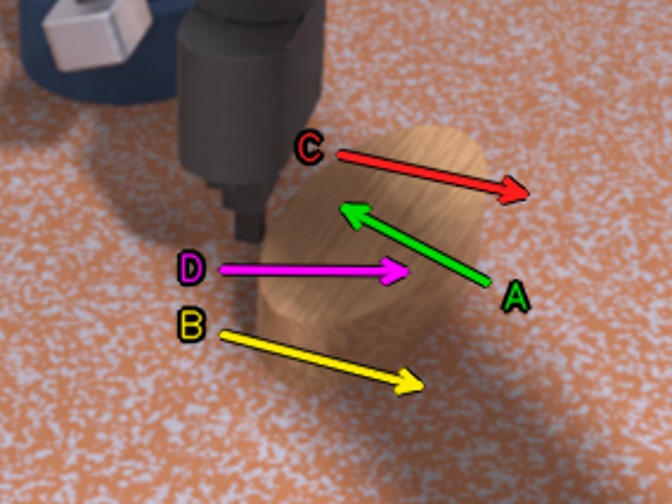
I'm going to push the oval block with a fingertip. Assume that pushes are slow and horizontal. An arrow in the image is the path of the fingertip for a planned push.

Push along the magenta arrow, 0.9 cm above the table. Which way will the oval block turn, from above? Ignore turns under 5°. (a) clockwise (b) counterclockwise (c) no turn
b
